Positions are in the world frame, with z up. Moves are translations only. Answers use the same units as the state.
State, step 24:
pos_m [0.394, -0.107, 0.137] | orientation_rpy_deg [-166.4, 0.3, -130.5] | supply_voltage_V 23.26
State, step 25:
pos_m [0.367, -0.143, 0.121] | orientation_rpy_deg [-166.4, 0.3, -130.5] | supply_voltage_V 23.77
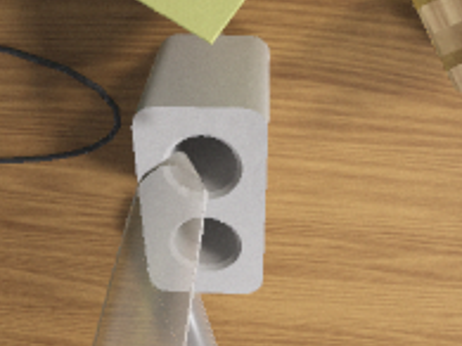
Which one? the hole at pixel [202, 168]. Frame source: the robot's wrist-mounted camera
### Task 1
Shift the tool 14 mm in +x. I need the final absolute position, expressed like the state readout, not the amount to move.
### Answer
[0.381, -0.143, 0.121]
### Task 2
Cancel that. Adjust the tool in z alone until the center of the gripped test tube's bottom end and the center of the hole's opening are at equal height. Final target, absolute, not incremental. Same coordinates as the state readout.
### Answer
[0.367, -0.143, 0.112]
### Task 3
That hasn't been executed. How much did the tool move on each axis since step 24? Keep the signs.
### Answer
[-0.027, -0.036, -0.016]
